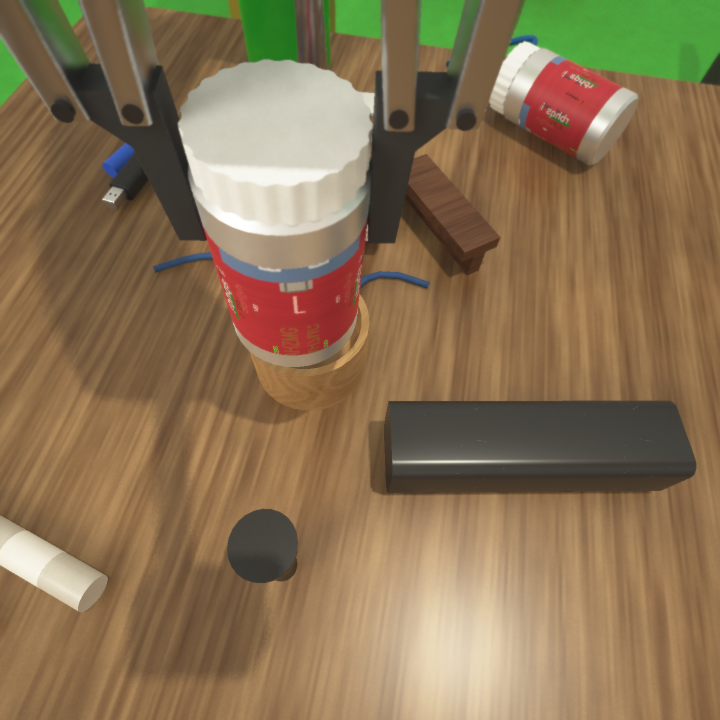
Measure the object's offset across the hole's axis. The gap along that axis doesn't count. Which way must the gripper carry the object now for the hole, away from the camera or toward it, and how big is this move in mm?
Away from the camera, 18.4 mm.

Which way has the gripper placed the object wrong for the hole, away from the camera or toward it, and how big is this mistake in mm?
Toward the camera, 18.4 mm.

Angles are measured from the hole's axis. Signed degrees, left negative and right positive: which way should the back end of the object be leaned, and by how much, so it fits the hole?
-2°

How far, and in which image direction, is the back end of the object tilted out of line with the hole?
2° to the right

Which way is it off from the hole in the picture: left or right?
Left

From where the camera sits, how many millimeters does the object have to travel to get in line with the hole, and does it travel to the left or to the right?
4.2 mm, to the right

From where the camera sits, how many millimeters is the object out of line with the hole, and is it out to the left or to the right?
4.2 mm, to the left

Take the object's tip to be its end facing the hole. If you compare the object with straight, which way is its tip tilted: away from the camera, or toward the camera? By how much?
Away from the camera, 2 degrees
